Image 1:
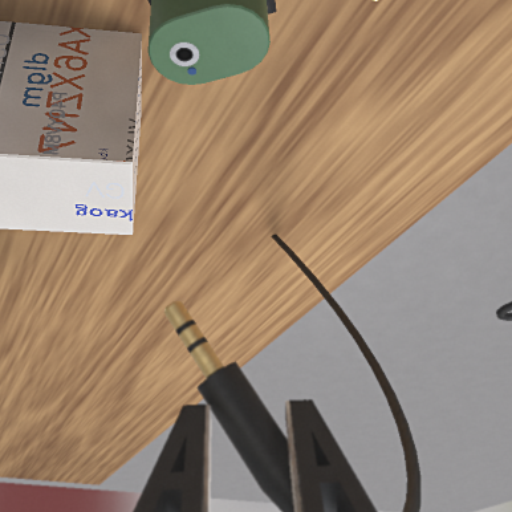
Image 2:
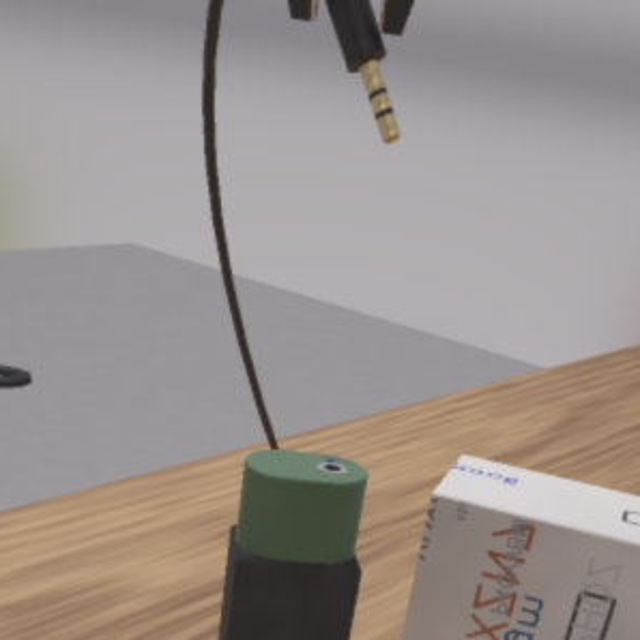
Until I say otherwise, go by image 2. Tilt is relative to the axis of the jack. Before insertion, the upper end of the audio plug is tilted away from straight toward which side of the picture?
Left
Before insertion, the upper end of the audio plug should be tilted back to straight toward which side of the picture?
Right
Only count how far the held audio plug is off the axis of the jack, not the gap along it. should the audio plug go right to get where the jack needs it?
no
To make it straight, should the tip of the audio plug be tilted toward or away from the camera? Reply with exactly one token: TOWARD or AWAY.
AWAY
